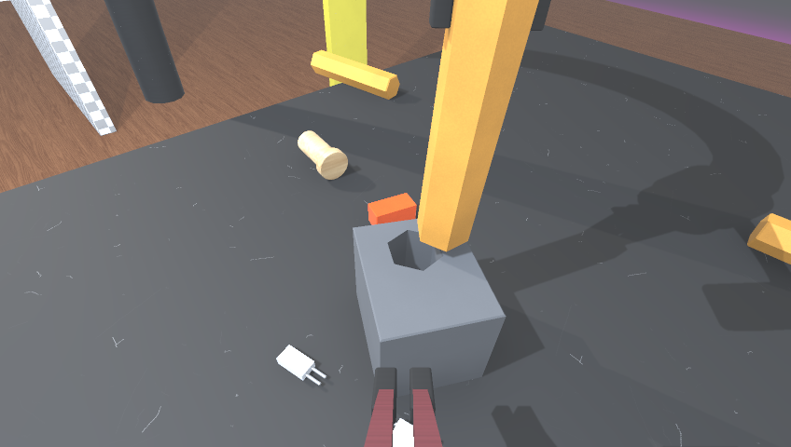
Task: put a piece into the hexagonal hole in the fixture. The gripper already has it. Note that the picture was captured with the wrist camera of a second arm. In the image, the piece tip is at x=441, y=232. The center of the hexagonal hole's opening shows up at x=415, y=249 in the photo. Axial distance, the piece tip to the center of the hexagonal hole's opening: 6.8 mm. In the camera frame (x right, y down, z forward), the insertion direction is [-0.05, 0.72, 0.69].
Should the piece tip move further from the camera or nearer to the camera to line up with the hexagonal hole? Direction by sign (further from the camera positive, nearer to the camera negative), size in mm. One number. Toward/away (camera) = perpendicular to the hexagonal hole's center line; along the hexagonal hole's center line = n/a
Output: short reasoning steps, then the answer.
Tip at x=441, y=232, hexagonal hole at x=415, y=249
Gap along the axis ≈ 6.8 mm
Pushed straight in, it lands at x=440, y=240
Its miss has a component of 12.1 px further from the camera
Scale that way ≈ 1.21 px/mm
Offset = 12.1 / 1.21 = 10.0 mm
Answer: -10.0

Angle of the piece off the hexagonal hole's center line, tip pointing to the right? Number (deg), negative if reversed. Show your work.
Tip at x=441, y=232
50 mm back along its center line: x=456, y=163
If it were straight, that would be at x=453, y=160
The difference has a component of 3.8 px to the right
At about 2.03 px/mm, that's 3.8 / 2.03 = 1.9 mm
Its upper end leans asin(1.9 / 50) = 2° that way, so its tip points to the left
Answer: -2

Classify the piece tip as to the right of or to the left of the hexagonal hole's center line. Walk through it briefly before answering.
Tip at x=441, y=232, hexagonal hole at x=415, y=249
Gap along the axis ≈ 6.8 mm
Pushed straight in, it lands at x=440, y=240
Its miss has a component of 24.1 px to the right
Scale that way ≈ 1.7 px/mm
Offset = 24.1 / 1.7 = 14.2 mm
Answer: right

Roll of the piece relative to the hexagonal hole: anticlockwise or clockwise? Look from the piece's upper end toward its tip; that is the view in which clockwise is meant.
clockwise

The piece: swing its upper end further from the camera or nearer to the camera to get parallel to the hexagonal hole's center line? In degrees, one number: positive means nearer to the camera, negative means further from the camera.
-2

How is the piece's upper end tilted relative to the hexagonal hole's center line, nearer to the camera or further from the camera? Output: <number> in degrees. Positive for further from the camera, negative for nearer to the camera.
-2

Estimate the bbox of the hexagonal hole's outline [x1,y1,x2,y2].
[388, 230, 442, 270]

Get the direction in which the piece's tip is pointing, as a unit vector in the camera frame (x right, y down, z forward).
[-0.08, 0.69, 0.72]
